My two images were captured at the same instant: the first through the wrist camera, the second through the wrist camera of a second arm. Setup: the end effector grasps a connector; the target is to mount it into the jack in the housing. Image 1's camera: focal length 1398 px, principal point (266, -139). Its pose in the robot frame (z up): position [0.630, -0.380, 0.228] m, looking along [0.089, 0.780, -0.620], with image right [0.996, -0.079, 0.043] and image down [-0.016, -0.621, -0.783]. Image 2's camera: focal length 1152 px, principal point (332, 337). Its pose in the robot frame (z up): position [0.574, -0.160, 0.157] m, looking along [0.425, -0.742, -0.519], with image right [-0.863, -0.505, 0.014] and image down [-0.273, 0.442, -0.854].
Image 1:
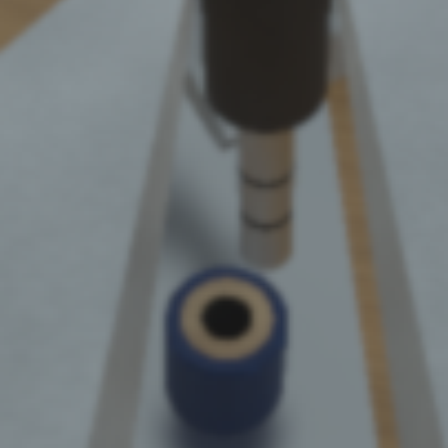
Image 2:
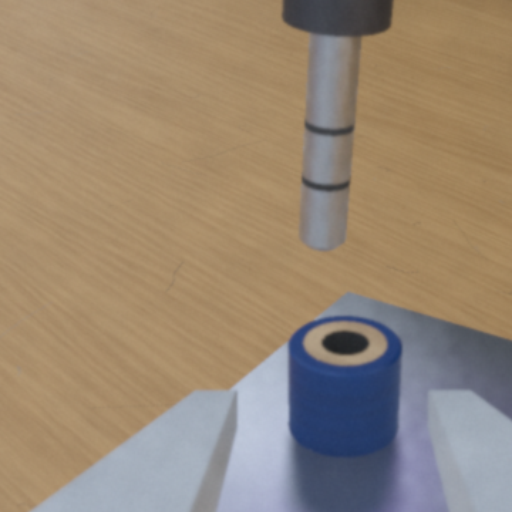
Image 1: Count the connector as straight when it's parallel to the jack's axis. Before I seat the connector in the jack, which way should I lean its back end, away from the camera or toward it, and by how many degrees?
Away from the camera, by 2 degrees.

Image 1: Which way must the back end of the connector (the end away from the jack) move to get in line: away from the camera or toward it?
Away from the camera

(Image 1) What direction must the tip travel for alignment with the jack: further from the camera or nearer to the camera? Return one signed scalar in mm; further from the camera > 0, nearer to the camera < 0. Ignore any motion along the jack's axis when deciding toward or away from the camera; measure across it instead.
0.1

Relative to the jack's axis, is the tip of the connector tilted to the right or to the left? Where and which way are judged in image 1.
Right

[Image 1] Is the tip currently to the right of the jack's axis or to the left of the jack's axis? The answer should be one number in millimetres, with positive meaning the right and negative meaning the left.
4.4

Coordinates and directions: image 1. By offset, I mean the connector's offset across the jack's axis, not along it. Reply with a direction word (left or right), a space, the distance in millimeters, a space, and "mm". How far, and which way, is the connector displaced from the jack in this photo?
right 4.4 mm
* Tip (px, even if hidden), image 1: (266, 252)
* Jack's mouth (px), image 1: (226, 317)
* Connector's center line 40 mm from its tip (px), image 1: (266, 18)
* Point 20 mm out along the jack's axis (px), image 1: (231, 217)
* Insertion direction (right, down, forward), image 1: [-0.04, 0.78, 0.62]
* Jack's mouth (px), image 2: (345, 343)
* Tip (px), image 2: (321, 243)
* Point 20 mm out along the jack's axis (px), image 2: (348, 210)
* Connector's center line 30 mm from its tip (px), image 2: (336, 20)
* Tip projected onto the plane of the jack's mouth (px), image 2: (320, 332)
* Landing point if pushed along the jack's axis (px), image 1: (261, 320)

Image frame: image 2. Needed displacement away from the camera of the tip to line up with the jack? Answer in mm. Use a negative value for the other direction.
-2.7
